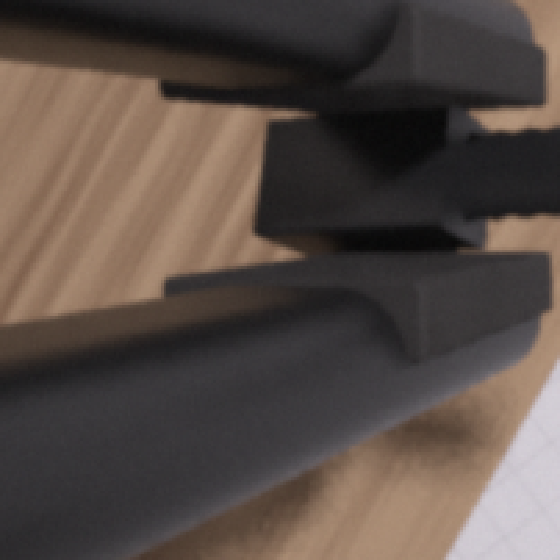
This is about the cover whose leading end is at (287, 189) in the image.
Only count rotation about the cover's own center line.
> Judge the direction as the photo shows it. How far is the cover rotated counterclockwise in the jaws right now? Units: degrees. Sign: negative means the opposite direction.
-17
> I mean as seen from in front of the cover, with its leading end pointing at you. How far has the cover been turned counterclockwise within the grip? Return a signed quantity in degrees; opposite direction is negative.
17
